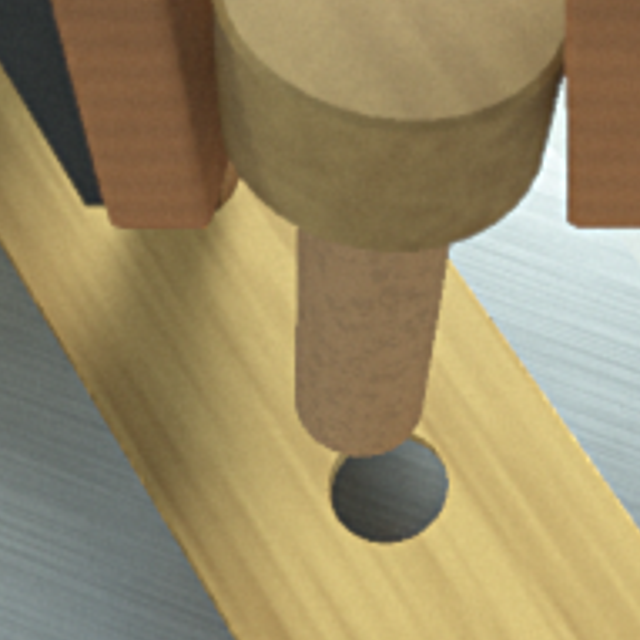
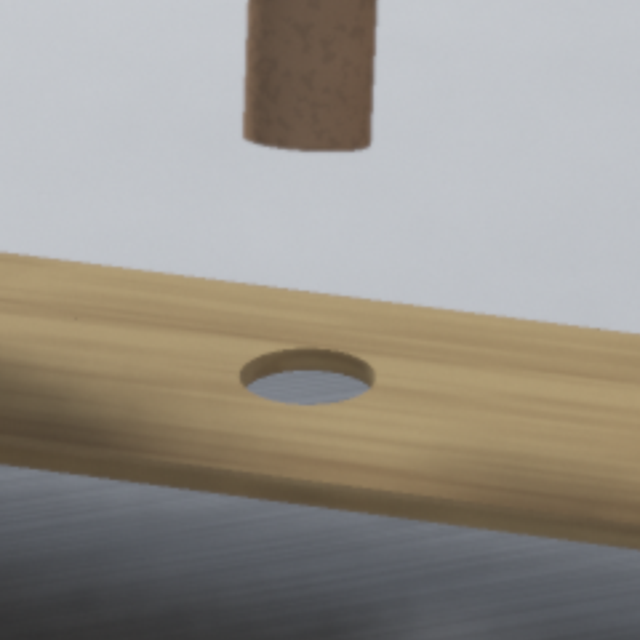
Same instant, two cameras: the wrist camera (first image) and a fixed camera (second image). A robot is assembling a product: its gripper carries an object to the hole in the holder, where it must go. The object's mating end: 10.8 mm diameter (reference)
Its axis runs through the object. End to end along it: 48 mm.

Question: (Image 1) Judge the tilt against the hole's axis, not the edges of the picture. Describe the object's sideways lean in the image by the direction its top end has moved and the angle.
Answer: Right, 12°

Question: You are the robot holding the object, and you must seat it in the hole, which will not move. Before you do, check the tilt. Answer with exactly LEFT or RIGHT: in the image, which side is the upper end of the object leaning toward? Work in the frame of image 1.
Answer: RIGHT

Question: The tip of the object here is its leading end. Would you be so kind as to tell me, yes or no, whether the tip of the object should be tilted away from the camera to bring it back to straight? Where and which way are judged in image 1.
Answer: Yes
